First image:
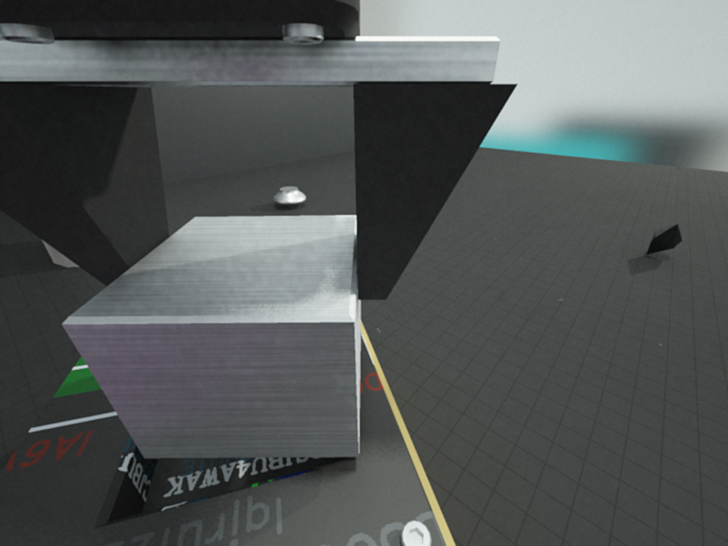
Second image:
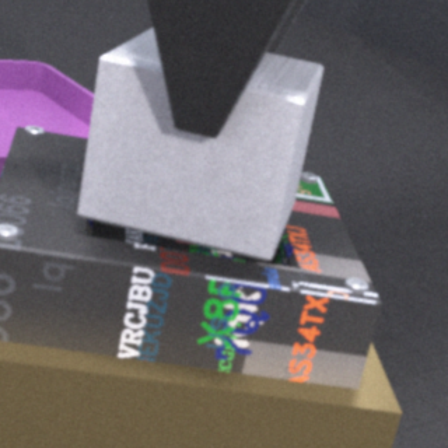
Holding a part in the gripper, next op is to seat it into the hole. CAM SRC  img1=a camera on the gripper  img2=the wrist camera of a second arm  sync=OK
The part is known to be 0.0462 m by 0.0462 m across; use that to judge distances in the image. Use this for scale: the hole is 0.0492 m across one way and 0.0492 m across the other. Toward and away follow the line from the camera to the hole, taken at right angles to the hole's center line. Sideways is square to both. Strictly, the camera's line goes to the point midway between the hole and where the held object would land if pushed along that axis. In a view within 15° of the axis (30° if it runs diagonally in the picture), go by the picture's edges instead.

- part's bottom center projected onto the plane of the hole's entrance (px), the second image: (190,227)
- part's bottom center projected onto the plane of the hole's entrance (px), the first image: (279,387)
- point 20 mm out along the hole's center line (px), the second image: (204,140)
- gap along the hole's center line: 5 mm
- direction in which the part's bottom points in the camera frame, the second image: [-0.19, 0.92, 0.35]

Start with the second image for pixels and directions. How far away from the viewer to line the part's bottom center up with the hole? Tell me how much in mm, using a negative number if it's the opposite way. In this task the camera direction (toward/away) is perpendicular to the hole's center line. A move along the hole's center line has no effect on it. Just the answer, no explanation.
+10
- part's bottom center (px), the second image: (193,210)
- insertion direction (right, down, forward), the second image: [-0.21, 0.91, 0.36]

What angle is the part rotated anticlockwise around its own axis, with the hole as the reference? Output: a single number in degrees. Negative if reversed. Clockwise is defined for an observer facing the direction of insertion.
-15

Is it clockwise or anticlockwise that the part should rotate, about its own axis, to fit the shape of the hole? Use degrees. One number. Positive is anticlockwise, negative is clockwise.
+15
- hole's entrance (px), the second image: (189,213)
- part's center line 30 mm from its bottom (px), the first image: (257,285)

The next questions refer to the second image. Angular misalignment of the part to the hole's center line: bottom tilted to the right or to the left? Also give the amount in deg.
right, 1 degree
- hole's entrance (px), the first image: (242,394)
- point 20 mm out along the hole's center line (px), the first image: (228,338)
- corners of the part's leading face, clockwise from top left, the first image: (226,325), (358,324), (355,455), (151,456)
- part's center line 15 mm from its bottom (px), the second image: (203,153)
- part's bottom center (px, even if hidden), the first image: (277,376)
